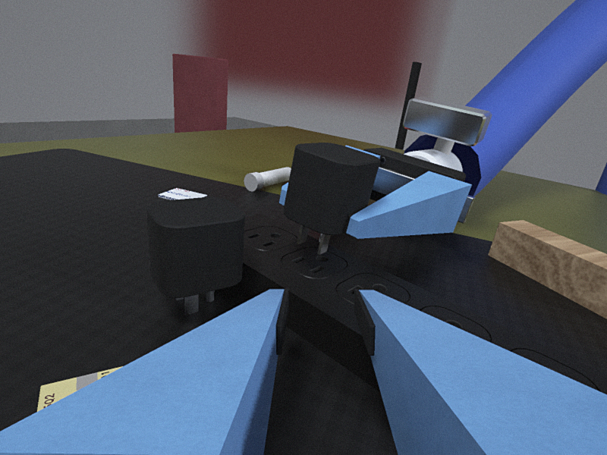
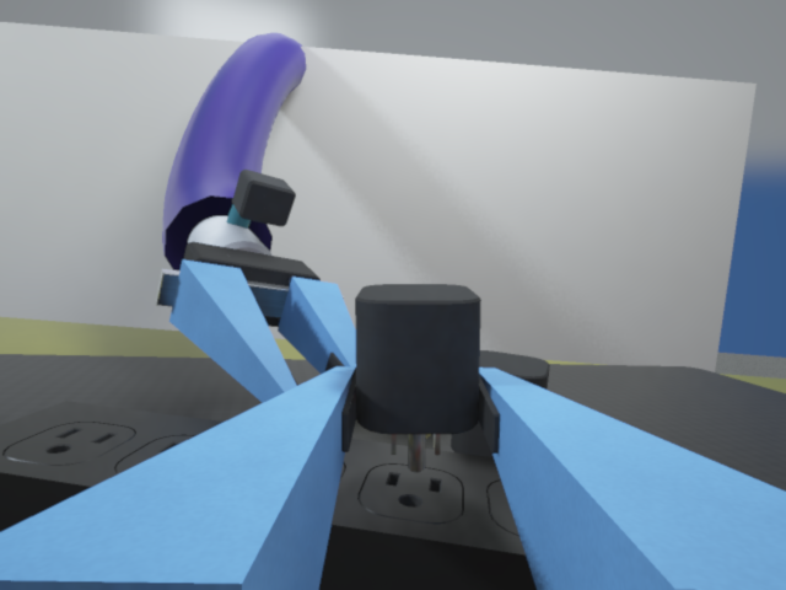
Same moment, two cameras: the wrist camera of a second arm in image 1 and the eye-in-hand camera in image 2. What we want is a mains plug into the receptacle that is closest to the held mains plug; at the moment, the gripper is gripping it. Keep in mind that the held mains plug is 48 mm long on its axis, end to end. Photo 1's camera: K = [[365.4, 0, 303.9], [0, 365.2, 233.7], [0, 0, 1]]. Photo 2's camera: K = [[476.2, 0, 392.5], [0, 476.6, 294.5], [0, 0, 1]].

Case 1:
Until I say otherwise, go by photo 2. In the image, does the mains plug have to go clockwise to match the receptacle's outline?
Yes.
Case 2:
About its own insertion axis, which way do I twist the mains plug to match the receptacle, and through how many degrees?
Clockwise, through 7 degrees.
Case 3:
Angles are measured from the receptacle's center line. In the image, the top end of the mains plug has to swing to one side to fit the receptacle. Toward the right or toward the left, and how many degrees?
Toward the right, 4°
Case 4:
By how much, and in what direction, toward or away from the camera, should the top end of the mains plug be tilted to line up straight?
3° away from the camera
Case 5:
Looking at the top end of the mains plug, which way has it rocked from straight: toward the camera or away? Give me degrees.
Toward the camera, 3°
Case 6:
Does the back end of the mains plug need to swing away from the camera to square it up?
Yes
